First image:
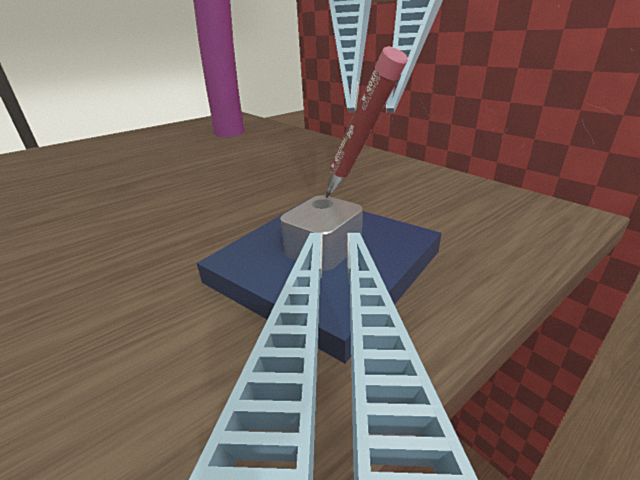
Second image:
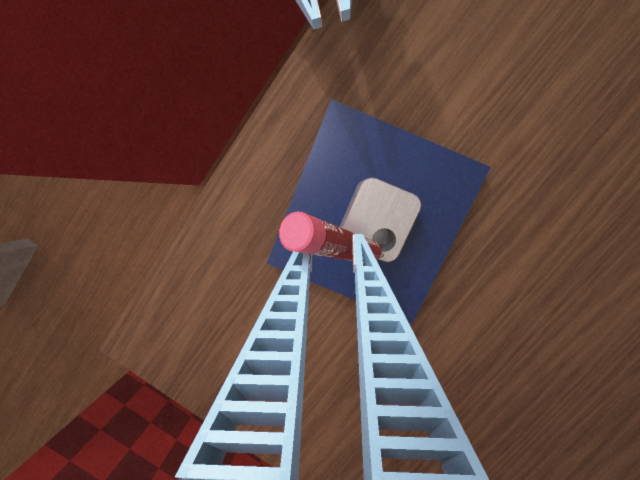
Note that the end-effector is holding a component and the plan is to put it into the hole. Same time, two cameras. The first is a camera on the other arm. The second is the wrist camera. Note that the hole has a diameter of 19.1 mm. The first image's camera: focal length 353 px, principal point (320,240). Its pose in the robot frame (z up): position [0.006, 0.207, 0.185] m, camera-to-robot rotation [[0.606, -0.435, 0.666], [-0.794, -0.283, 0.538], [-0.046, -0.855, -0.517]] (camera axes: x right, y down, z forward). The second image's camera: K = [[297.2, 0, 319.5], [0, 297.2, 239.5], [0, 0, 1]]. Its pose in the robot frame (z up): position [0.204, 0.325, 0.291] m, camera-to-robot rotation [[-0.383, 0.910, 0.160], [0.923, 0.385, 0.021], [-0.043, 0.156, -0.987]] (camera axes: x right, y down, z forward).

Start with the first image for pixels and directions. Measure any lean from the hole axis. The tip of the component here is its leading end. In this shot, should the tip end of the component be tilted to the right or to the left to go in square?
It should be tilted to the right.
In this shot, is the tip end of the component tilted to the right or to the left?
It's tilted to the left.
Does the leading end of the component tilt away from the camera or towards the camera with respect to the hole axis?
Away
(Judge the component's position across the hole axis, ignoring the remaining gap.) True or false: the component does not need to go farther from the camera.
True
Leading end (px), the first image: (326,197)
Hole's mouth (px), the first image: (322,203)
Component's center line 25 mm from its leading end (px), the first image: (336,177)
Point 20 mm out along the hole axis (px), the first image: (321,182)
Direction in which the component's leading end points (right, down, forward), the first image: [-0.31, 0.57, 0.76]
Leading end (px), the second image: (383,255)
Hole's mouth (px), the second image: (384,240)
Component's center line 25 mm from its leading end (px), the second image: (373,252)
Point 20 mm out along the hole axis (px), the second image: (388,244)
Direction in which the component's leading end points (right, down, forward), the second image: [0.46, 0.12, 0.88]
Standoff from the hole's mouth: 0.6 mm
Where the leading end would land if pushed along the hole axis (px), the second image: (382,255)
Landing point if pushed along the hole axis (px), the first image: (326,198)
